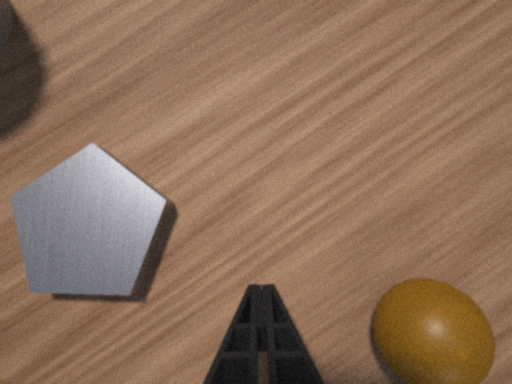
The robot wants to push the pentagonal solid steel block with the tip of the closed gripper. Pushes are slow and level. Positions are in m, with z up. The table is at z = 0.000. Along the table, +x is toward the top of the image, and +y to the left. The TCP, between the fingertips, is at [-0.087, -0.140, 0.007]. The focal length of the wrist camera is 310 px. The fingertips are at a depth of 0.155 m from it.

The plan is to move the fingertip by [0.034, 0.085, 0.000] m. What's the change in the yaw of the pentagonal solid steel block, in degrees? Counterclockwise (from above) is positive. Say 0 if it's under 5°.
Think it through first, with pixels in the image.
The push goes from [261, 296] to [97, 227].
In the image, it goes mostly left.
The center of mass is at [93, 224].
The push's line passes through the center of mass.
Pushing left, through the center of mass, slides it with almost no turn.
Answer: 0

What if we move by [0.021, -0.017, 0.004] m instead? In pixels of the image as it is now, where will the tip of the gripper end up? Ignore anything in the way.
[295, 255]
